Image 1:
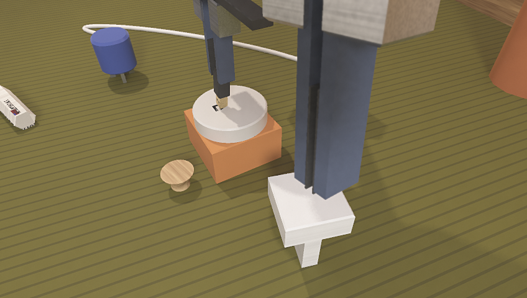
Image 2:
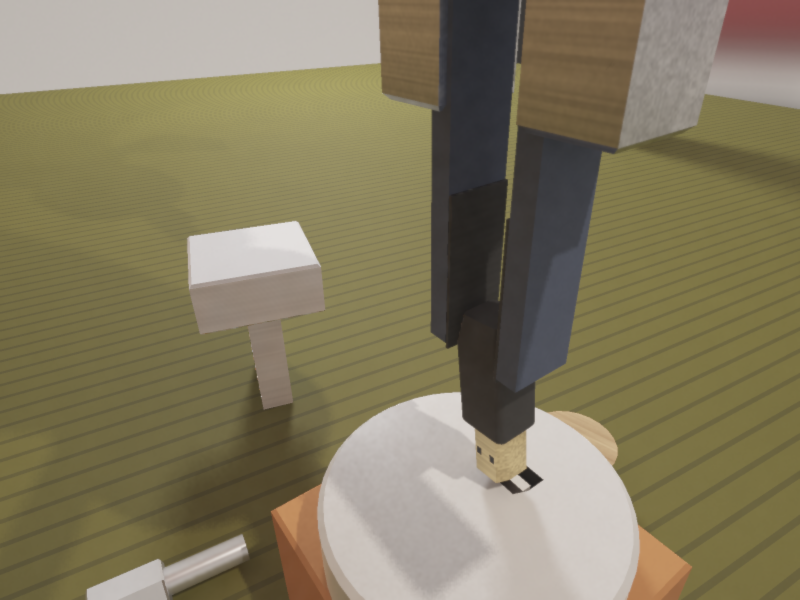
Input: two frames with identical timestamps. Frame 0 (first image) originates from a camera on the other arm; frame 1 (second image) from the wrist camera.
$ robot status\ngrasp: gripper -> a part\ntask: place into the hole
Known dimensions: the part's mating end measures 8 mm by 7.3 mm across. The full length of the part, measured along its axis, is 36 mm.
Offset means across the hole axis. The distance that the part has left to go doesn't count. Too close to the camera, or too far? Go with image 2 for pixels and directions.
Too close.

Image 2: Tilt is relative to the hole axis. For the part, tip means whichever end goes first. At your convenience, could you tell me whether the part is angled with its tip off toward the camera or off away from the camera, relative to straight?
Toward

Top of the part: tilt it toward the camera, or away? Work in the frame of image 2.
Toward

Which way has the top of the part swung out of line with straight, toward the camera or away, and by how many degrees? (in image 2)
Away from the camera, 2°

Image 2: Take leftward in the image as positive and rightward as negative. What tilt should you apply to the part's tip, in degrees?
6°

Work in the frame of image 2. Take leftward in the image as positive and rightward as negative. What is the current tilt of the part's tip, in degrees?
-6°

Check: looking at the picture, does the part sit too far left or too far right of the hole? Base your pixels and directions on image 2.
Too far left

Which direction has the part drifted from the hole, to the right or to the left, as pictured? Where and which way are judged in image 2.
It has drifted to the left.
